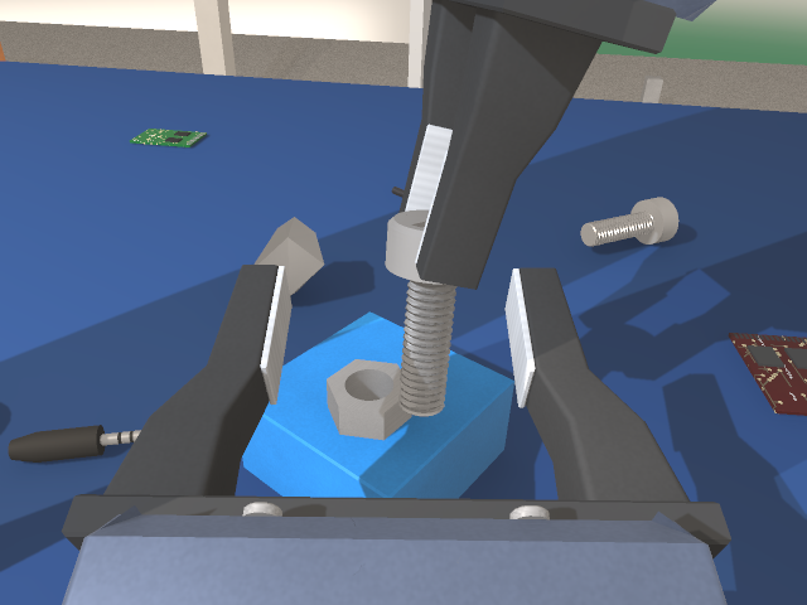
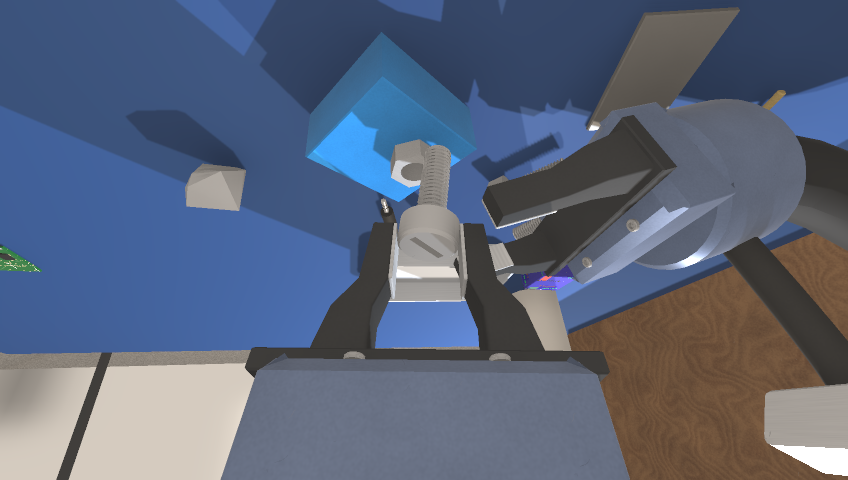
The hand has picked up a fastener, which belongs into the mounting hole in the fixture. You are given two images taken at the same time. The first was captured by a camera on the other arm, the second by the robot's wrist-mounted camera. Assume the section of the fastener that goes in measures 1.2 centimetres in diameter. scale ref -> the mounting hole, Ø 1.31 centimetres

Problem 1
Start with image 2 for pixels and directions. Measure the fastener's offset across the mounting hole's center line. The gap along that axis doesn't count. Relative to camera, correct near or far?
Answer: Far
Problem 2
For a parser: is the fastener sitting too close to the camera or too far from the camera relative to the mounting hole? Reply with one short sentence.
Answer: It is too close to the camera.
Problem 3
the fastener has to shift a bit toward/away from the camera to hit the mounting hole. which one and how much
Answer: away, 11.8 mm
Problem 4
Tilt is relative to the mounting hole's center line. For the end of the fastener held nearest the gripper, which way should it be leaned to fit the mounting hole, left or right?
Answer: right
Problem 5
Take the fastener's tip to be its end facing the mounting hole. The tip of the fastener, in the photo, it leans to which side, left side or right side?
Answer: right
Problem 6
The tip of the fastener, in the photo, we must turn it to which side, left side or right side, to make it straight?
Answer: left
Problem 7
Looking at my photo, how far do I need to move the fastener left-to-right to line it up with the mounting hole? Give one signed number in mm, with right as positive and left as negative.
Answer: -11.4 mm
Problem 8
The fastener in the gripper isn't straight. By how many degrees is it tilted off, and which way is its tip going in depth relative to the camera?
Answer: 5°, tip away from the camera
